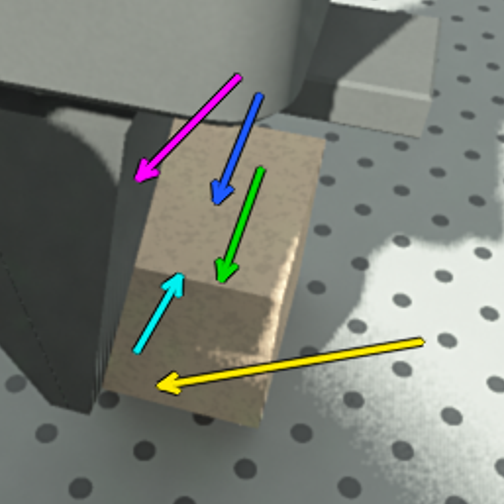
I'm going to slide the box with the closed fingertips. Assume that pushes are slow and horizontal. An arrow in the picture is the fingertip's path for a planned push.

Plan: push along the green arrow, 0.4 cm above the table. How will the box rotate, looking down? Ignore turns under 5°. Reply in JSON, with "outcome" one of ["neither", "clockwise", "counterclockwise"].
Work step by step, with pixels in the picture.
The push goes from (260, 169) to (221, 278).
In the picture, it goes mostly down.
The center of mass is at (208, 267). Projected to the push's height, it's at (205, 320).
The push's line passes through the center of mass.
Pushing down, through the center of mass, slides it with almost no turn.
Answer: {"outcome": "neither"}
